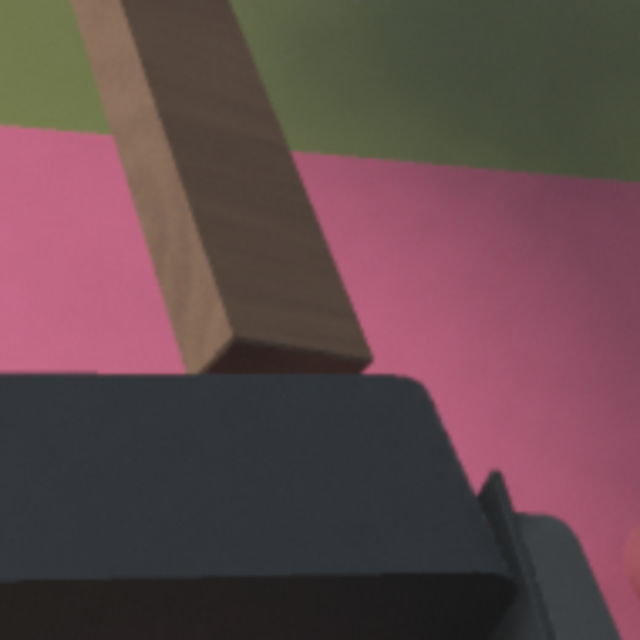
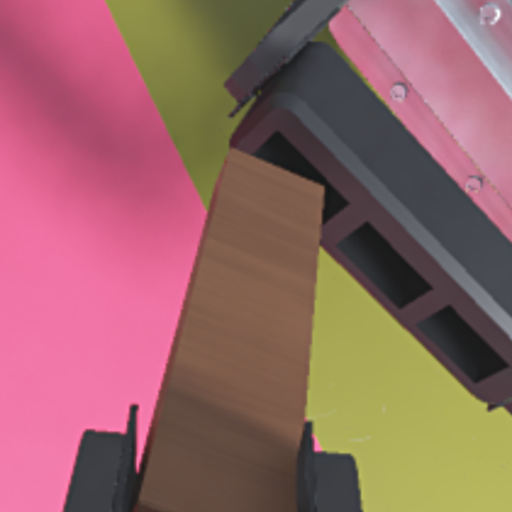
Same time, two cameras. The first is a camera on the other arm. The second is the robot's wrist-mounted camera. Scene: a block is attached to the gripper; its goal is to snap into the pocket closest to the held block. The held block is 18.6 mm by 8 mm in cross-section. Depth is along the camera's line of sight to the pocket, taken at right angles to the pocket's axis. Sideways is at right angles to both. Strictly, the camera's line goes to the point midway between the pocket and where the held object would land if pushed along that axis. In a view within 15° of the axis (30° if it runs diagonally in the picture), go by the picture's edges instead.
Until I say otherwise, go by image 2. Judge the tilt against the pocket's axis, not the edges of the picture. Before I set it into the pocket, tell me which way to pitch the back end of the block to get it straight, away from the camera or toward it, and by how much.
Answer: Away from the camera by 9°
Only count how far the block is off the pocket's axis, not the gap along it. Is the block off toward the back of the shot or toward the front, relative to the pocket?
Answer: Toward the front
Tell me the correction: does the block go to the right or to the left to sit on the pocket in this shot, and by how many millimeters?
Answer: To the right, 4.6 millimeters
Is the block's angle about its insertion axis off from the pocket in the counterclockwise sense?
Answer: Yes.
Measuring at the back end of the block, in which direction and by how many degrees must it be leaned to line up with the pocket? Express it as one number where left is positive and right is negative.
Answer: +9°
